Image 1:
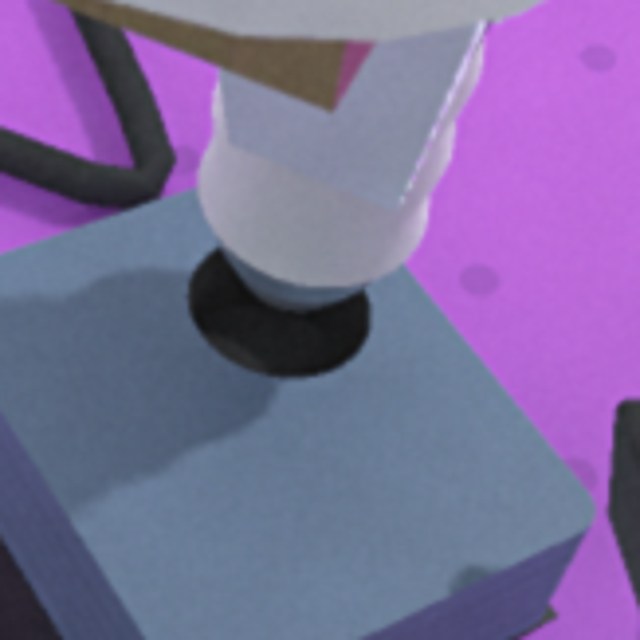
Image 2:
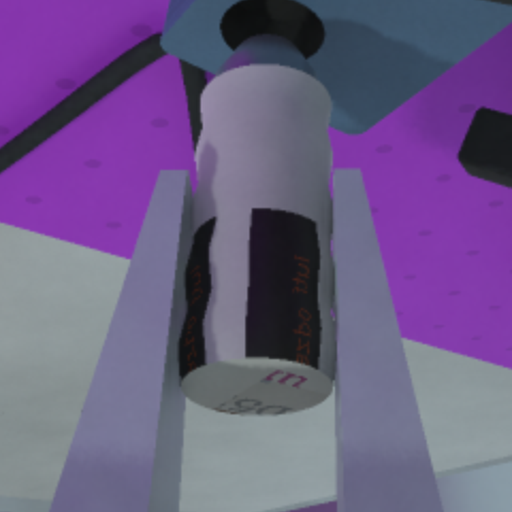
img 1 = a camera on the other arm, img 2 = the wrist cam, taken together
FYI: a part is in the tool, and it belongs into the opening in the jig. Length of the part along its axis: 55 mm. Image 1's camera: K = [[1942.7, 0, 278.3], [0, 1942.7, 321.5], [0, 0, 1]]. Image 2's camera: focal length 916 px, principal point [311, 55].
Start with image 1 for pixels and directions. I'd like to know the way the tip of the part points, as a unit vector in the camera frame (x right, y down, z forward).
[-0.16, 0.58, 0.80]
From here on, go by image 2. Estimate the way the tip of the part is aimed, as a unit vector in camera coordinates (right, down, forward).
[-0.01, -0.75, 0.66]
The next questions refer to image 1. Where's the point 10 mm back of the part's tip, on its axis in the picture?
[312, 199]
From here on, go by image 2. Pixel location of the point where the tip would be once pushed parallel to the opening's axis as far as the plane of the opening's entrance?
[270, 30]
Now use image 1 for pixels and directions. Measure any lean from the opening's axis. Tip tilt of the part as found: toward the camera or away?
As found, the tip is tilted 4° away from the camera.
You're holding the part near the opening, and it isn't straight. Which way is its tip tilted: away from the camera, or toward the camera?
away
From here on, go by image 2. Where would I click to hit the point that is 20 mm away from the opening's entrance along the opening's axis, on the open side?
[260, 128]
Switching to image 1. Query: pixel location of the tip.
[293, 266]
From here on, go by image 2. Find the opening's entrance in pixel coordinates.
[272, 31]
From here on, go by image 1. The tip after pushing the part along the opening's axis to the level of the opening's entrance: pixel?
[283, 303]
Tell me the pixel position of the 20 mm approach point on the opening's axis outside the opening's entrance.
[320, 157]
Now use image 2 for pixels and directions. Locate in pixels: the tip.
[267, 54]
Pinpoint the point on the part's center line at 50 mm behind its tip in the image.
[258, 347]
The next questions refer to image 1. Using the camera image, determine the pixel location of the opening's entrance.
[280, 304]
